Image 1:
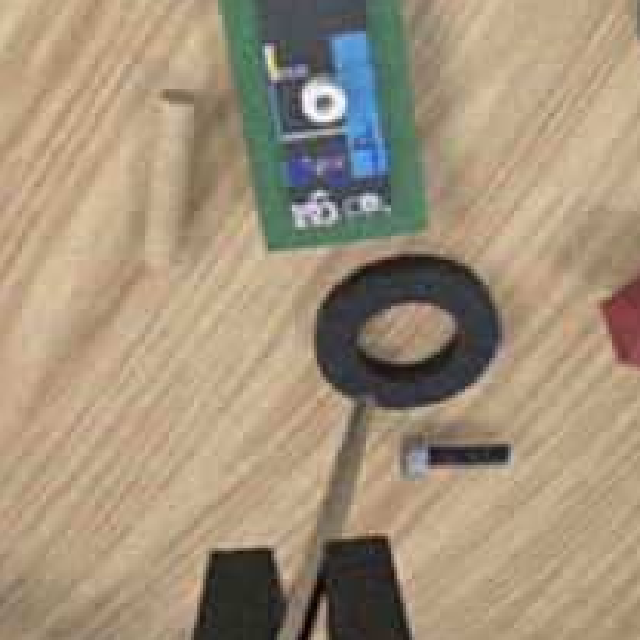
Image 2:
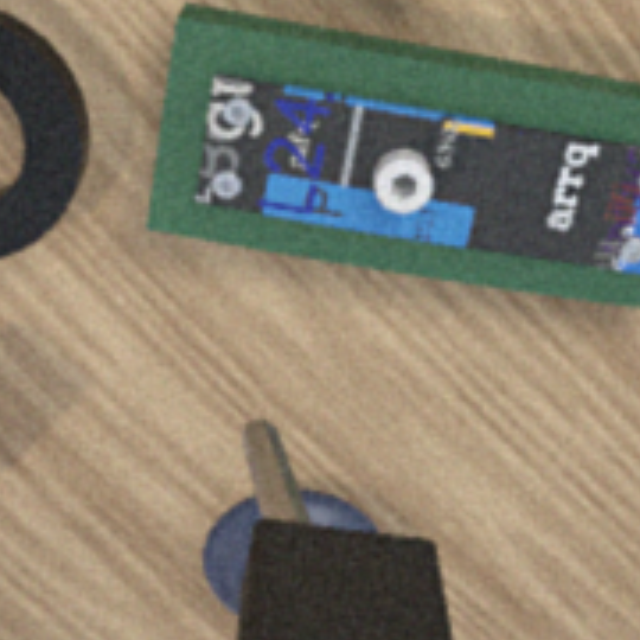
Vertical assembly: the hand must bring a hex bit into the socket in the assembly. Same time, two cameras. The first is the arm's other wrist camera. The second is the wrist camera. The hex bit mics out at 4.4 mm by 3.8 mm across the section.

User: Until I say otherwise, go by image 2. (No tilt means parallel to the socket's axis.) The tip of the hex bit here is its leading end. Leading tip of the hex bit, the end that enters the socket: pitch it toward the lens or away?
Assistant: Toward the lens

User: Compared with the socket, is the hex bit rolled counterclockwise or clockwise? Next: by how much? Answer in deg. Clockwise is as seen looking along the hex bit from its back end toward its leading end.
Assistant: Unclear from this view: somewhere between 19° clockwise and 18° counterclockwise. I'd look again from closer, or from another side.

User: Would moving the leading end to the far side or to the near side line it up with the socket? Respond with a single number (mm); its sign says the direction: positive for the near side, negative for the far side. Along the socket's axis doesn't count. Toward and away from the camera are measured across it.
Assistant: -3.6

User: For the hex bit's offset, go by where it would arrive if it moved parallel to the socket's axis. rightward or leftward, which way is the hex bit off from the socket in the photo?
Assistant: leftward

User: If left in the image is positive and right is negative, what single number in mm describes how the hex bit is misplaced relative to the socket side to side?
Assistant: +20.9 mm

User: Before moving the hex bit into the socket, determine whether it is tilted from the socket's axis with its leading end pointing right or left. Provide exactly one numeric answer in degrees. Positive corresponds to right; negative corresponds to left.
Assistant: -11

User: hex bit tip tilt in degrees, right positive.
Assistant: -11
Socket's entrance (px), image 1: (324, 104)
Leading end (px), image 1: (364, 402)
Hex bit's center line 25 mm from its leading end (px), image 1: (340, 485)
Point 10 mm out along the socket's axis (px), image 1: (326, 121)
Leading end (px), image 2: (258, 433)
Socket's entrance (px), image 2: (404, 187)
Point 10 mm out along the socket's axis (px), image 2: (407, 208)
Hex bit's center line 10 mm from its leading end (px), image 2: (270, 471)
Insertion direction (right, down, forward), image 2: [0.02, -0.24, 0.97]
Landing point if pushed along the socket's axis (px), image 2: (290, 171)
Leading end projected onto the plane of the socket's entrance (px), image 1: (338, 178)

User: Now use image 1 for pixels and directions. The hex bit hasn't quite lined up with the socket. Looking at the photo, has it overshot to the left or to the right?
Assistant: It has overshot to the right.

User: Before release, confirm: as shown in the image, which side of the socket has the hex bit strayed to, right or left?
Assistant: Right

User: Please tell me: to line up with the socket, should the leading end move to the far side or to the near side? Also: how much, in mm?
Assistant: 21.2 mm to the near side
